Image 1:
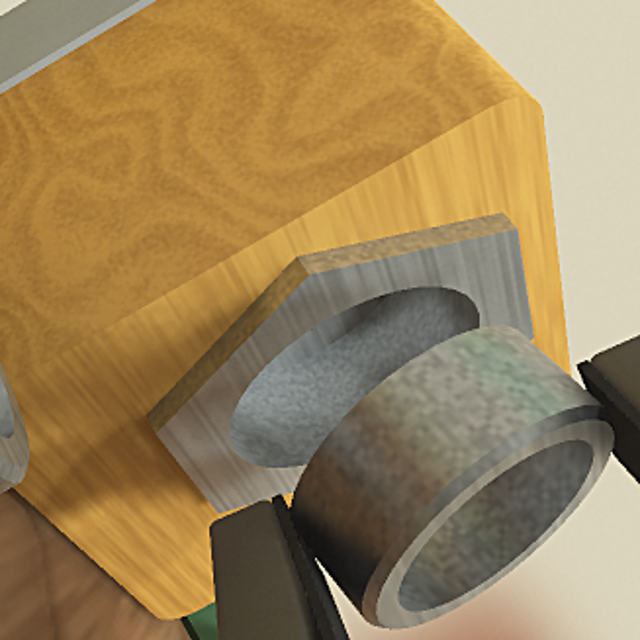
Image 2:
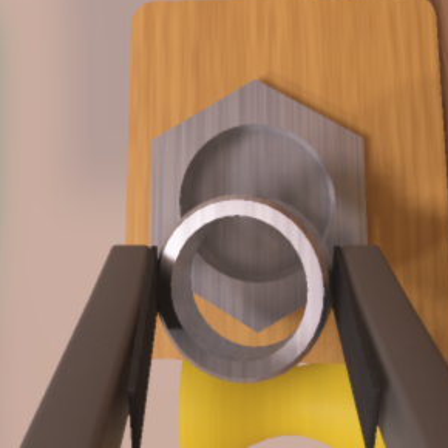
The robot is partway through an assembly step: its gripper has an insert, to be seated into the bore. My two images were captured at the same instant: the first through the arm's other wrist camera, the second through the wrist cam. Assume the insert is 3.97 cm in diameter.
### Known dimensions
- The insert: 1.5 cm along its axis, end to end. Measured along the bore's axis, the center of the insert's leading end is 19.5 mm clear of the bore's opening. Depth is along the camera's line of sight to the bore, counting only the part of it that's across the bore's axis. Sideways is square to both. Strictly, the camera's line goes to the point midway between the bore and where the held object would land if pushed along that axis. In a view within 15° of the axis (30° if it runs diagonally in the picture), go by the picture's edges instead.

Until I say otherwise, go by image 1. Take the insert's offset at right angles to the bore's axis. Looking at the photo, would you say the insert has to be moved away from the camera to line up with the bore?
Yes
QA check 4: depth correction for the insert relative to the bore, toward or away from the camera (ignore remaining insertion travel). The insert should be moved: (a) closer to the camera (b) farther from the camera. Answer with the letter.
b
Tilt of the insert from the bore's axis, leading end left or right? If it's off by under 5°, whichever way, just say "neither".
left
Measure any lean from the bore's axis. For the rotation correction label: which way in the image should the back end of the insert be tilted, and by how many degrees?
Left, 9°
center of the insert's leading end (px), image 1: (411, 438)
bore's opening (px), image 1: (355, 382)
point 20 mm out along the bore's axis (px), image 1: (429, 491)
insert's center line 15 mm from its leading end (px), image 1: (495, 527)
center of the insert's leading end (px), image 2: (251, 278)
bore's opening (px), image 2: (256, 201)
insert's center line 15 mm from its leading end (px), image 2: (237, 286)
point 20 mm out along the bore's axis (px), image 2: (252, 202)
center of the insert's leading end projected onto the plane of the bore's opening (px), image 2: (255, 269)
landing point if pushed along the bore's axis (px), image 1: (336, 328)
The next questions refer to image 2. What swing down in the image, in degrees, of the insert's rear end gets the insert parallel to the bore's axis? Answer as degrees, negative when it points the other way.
1
